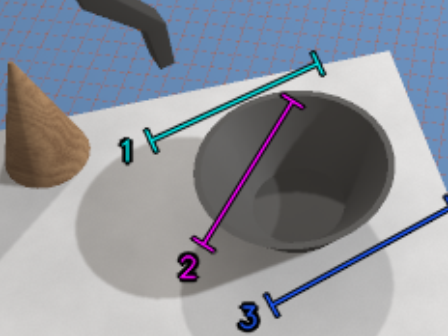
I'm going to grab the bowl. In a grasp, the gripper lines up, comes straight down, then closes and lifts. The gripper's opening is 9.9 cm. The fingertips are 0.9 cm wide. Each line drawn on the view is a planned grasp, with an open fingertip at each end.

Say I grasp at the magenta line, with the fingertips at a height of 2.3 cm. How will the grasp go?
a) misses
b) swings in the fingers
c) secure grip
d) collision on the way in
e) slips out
c
